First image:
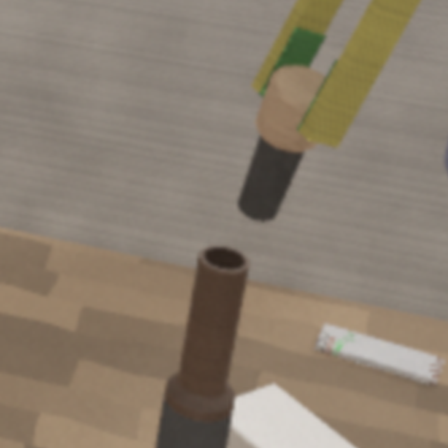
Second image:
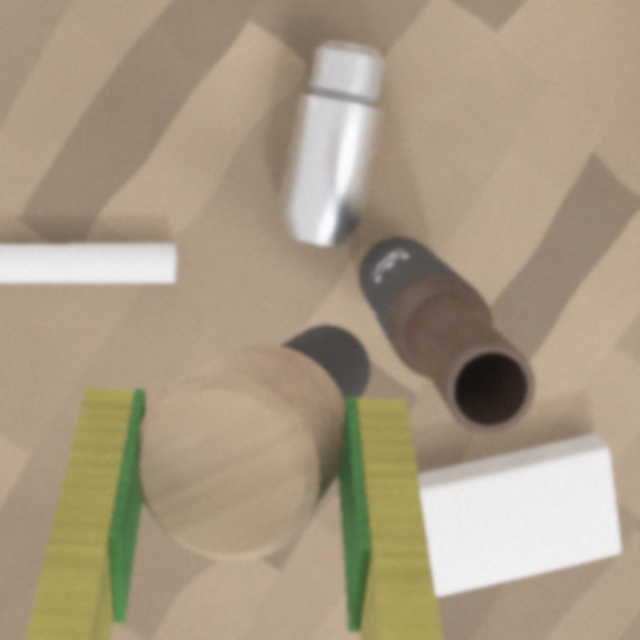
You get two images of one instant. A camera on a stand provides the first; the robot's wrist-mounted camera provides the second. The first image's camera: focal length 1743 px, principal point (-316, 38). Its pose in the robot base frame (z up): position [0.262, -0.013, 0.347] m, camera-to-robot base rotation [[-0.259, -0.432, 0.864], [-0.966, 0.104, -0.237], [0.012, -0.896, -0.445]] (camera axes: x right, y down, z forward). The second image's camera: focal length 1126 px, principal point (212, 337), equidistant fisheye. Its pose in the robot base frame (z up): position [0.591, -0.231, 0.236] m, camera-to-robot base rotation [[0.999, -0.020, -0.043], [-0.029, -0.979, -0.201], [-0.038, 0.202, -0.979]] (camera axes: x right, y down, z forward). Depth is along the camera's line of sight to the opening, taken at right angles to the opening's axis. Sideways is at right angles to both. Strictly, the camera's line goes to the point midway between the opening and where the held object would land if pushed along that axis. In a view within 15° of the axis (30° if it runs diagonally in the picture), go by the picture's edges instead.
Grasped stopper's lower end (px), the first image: (257, 207)
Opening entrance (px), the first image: (224, 258)
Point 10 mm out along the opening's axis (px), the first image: (229, 228)
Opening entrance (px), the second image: (491, 389)
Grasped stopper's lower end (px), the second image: (327, 367)
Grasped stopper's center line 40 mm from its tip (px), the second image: (232, 462)
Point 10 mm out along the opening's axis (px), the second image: (504, 406)
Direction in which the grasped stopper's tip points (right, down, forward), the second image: [0.30, -0.17, 0.94]
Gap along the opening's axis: 35 mm
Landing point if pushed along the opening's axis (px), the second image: (312, 313)
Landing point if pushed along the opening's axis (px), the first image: (236, 319)
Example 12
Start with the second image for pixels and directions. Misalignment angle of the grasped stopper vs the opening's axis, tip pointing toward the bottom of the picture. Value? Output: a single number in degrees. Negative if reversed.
1
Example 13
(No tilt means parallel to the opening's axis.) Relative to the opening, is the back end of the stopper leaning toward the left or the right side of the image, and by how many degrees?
Toward the left side, 15 degrees
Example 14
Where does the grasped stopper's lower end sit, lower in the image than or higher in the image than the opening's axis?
Higher
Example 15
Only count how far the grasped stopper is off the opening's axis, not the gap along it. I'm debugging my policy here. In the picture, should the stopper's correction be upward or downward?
Downward
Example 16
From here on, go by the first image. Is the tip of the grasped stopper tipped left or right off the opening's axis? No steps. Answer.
Left
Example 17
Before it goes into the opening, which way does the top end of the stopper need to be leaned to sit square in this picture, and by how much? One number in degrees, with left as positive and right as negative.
8°
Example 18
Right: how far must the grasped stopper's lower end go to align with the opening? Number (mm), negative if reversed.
-6
